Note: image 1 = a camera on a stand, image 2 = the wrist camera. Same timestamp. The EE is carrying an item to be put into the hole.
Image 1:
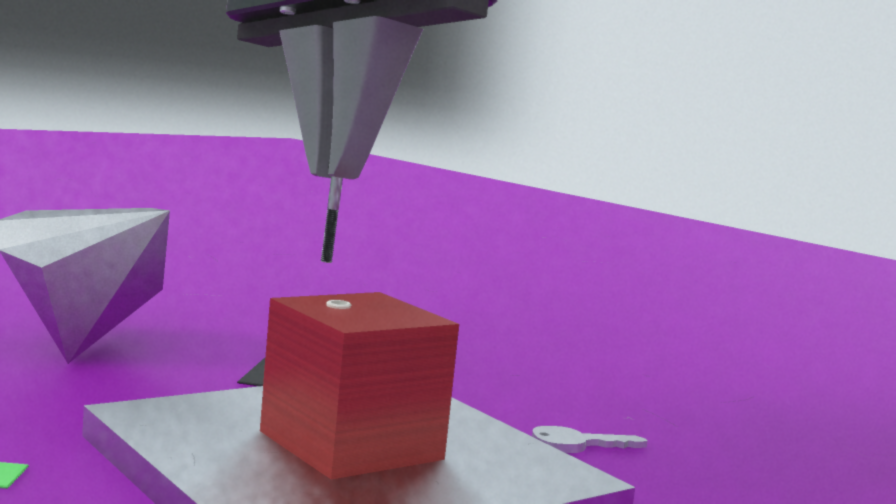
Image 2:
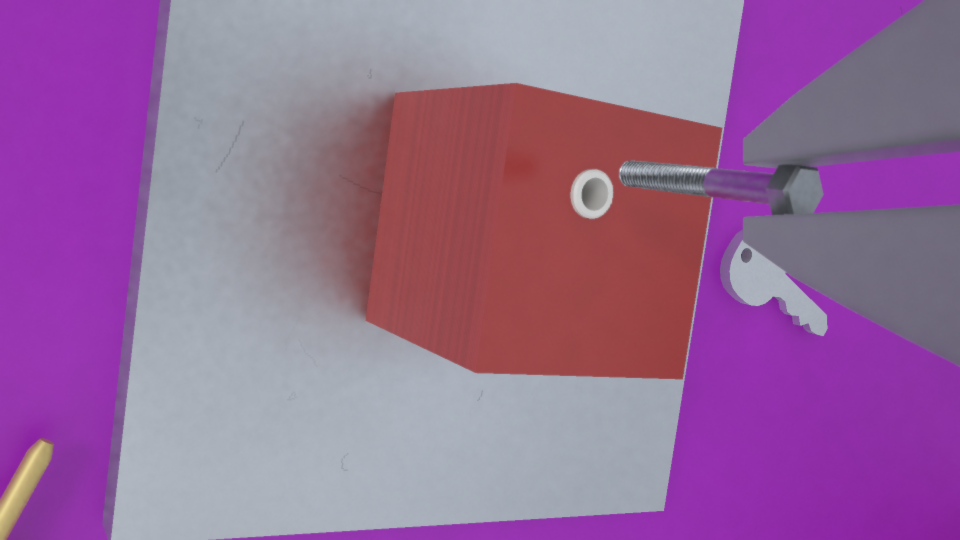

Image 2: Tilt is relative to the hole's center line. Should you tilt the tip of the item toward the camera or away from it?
away
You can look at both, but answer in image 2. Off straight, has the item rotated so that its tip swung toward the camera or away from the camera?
Toward the camera
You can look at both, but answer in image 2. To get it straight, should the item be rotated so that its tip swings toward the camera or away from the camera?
Away from the camera
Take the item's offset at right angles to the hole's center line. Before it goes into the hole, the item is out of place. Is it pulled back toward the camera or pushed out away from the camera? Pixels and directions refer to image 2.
Pulled back
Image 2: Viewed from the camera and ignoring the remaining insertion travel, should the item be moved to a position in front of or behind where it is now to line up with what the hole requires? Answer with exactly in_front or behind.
behind
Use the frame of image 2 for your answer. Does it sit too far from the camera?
No.
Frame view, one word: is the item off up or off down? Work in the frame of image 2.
up
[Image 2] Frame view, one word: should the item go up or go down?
down
